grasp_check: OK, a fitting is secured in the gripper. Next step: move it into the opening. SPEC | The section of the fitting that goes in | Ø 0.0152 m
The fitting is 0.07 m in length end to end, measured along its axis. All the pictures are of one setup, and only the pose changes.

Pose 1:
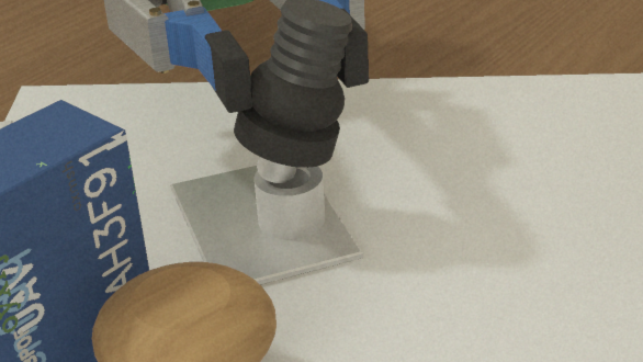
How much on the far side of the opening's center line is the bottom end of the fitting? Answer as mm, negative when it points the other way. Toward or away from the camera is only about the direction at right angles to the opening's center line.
-1.2

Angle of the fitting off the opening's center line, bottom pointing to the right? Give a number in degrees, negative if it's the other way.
-17
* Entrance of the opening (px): [288, 176]

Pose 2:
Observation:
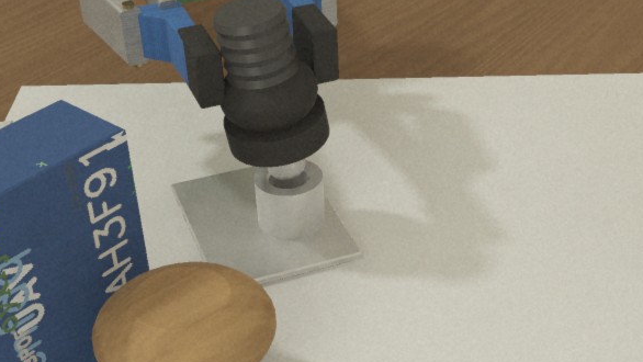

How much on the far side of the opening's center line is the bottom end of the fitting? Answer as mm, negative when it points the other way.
0.0

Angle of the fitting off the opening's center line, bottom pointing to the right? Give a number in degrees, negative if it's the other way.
+8
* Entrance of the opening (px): [288, 176]

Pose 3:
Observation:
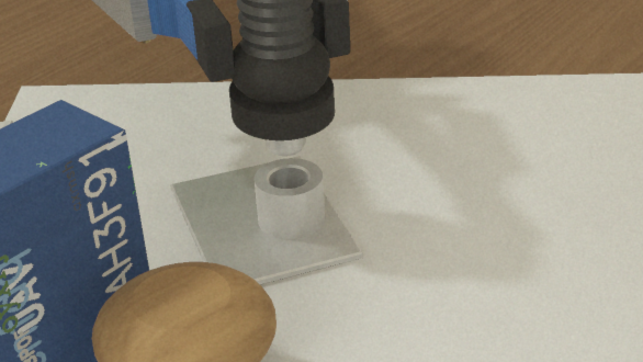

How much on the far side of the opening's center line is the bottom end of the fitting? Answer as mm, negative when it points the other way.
0.0

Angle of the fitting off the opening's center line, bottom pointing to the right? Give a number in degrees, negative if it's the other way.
0
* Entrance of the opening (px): [288, 176]

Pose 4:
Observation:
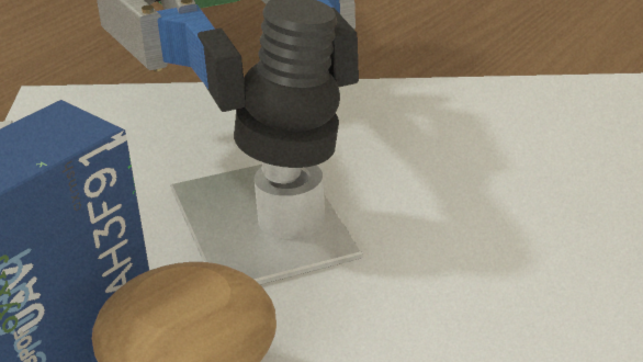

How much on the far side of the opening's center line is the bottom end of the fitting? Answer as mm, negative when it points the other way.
-2.5

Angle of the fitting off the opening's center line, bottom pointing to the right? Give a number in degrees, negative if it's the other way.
-10
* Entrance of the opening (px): [288, 176]

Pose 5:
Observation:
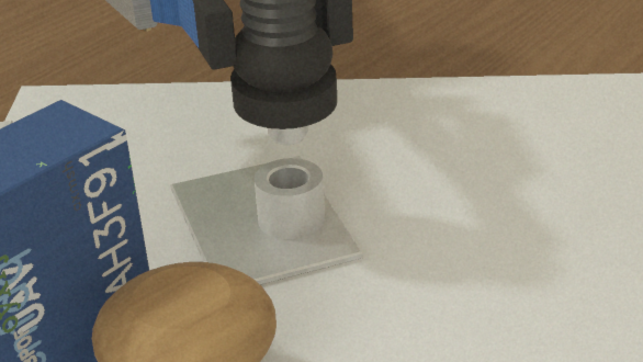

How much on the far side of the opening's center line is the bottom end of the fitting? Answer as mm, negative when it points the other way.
-1.4

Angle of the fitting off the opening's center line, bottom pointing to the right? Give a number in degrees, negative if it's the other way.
0
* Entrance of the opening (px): [288, 176]

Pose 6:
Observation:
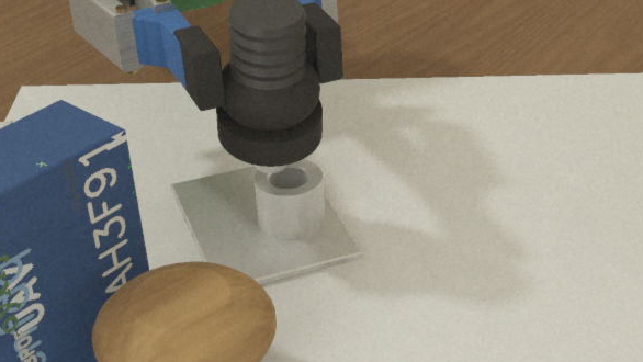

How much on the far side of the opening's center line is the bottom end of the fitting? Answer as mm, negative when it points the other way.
-3.9

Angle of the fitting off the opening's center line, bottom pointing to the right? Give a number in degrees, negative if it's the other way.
-3
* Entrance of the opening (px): [288, 176]

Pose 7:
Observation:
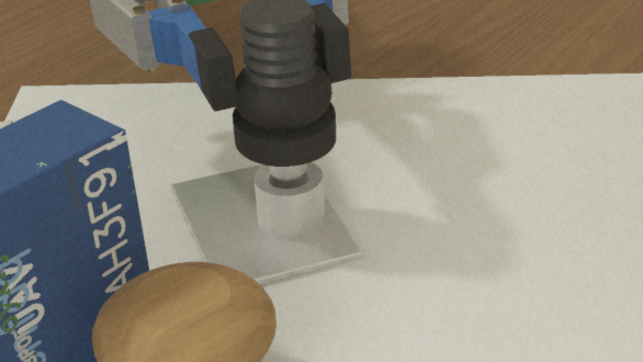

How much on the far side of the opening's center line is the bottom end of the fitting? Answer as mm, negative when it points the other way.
-0.1

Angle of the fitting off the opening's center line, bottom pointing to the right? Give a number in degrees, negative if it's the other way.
0
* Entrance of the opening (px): [288, 176]

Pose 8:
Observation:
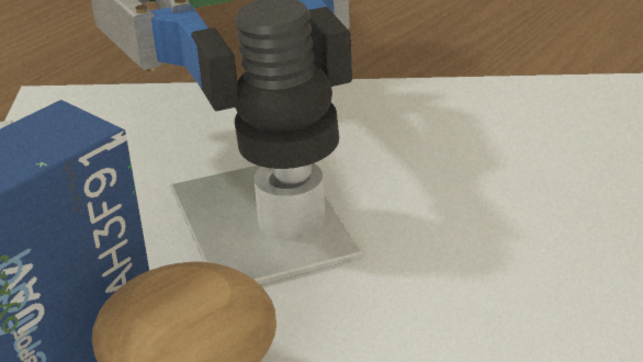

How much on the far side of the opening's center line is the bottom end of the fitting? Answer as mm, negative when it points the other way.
-1.2

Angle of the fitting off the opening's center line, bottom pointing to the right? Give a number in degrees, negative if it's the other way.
+3
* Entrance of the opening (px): [288, 176]
